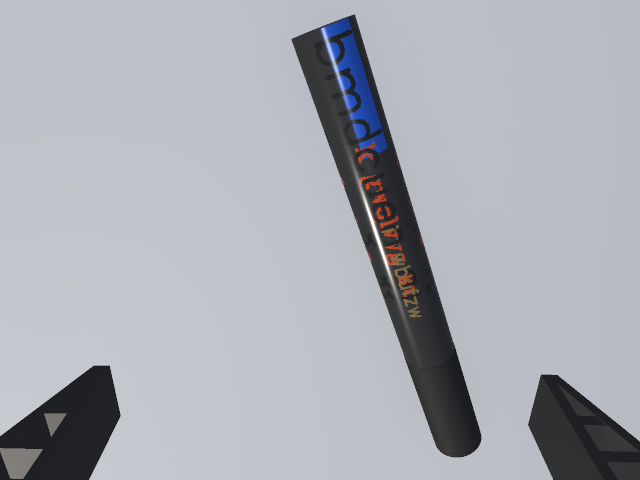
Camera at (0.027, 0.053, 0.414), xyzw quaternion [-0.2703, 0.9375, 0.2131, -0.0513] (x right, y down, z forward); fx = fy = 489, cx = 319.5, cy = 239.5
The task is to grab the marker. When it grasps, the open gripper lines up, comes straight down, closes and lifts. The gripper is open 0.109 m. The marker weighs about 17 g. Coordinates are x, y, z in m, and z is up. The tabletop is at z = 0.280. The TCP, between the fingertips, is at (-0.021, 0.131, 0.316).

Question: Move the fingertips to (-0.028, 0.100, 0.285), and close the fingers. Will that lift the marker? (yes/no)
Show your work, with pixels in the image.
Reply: Open fingertips: (216, 260) and (584, 267)
Their height above the table: 0.005 m
Way in: clear.
The fingers overlap it by 0.011 m from their tips.
Width at the pads: 0.023 m
Once gripped, the pads press on it head-on.
Weight: about 17 g
Center of mass: (403, 273), 0.002 m horizontally from the middle of where it's gripped
The pads can hold that.
Answer: yes
